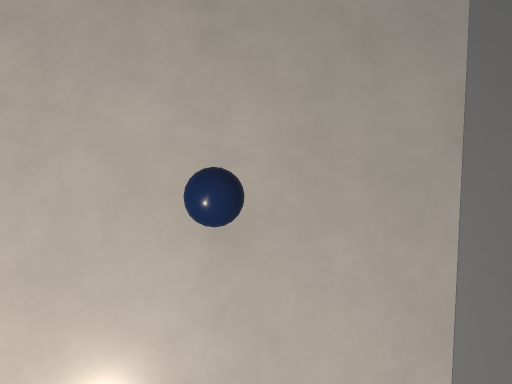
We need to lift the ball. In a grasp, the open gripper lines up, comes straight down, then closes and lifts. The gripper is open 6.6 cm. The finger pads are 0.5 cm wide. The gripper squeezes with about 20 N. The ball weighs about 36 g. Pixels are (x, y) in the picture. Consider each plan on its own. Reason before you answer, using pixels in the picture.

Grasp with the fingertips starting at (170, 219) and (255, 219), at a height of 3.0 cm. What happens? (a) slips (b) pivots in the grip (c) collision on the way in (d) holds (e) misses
Way in: clear.
The fingers overlap it by 1.2 cm from their tips.
They meet a corner or a slope.
That's too steep for friction to hold.
Answer: a

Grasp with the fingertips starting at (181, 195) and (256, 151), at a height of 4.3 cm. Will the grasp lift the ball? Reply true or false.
Way in: clear.
The fingers overlap it by 0.4 cm from their tips.
They meet a corner or a slope.
That's too steep for friction to hold.
Answer: false

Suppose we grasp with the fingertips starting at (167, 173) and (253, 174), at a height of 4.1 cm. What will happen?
Way in: clear.
The fingers overlap it by 0.4 cm from their tips.
They meet a corner or a slope.
That's too steep for friction to hold.
Answer: It slips out as the fingers close.
